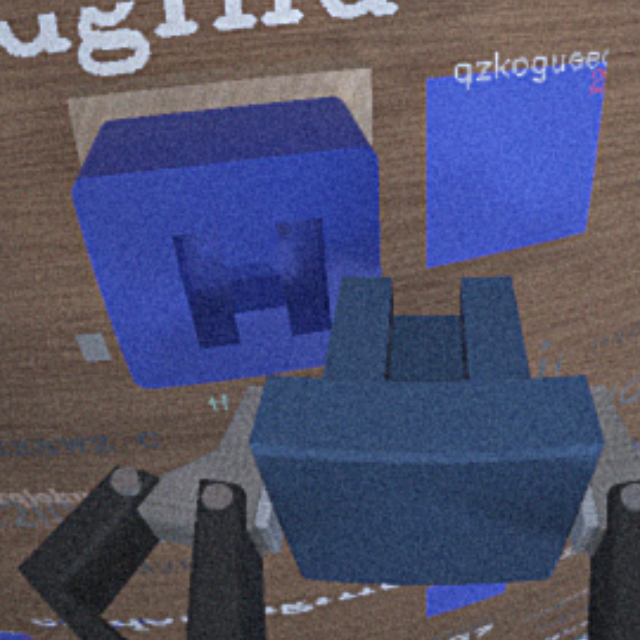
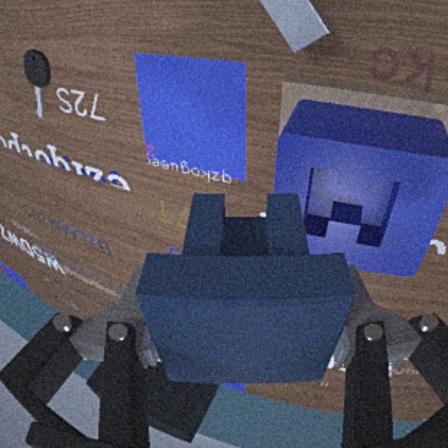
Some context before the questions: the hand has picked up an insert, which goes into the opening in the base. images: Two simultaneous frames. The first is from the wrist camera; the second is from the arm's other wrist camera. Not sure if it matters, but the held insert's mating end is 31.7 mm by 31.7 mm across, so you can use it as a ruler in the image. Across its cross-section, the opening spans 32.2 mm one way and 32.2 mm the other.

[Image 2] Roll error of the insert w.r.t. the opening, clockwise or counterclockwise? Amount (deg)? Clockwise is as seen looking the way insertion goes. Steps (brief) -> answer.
Across its leading end, its midline runs from (197, 230) to (293, 230)
Matched to the opening, that would run from (197, 229) to (293, 231)
So it's rolled about 1° counterclockwise
Final answer: counterclockwise, 1°
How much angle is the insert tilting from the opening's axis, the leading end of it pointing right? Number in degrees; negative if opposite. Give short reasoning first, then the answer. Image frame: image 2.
Leading end at (245, 231)
30 mm back along its center line: (245, 306)
If it were straight, that would be at (209, 300)
The difference has a component of 36.1 px right
At about 3.72 px/mm, that's 36.1 / 3.72 = 9.7 mm
Its tail end leans asin(9.7 / 30) = 19° that way, so its leading end points left
Final answer: -19
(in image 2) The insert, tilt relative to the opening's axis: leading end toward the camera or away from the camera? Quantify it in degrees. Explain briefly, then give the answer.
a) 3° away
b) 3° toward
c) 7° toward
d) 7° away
If it were straight, the insert would be seen about 47° from end-on
It's seen about 44° from end-on
Its tail end leans 47 - 44 = 3° toward the camera, so its leading end points away from the camera
Final answer: a
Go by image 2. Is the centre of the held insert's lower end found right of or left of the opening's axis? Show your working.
Leading end at (245, 231), opening at (348, 210)
Gap along the axis ≈ 23.5 mm
Pushed straight in, it lands at (266, 190)
Its miss has a component of 84.5 px left
Scale that way ≈ 2.67 px/mm
Offset = 84.5 / 2.67 = 31.6 mm
Final answer: left
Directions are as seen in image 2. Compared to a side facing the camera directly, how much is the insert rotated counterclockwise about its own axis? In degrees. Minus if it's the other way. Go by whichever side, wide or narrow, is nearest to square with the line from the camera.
0
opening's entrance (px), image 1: (256, 287)
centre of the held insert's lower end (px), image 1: (426, 338)
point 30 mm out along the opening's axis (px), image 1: (272, 384)
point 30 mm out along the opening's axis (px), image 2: (337, 270)
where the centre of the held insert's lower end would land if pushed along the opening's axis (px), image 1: (393, 272)
